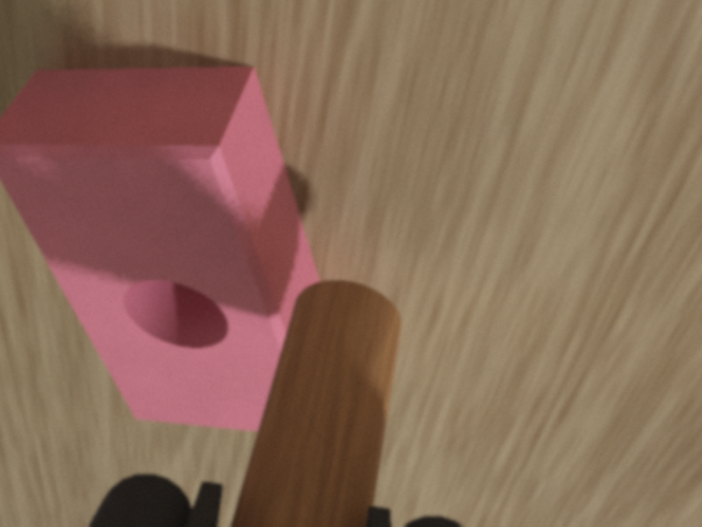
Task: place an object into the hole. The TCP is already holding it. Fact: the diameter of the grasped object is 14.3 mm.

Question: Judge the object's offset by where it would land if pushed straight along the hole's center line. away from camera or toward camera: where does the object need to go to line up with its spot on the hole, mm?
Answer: away from camera, 14.9 mm

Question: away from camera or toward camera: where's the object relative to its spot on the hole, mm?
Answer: toward camera, 14.9 mm

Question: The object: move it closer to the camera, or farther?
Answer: Farther

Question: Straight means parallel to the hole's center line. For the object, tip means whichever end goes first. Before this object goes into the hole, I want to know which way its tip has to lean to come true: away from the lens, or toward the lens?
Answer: Toward the lens

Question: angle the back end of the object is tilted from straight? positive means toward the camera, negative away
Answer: +3°

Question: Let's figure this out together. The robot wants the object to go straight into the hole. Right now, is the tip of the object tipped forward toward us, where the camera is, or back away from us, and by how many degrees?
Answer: Back away from us, 3 degrees.

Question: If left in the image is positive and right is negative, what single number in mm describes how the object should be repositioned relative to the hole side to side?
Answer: +22.4 mm
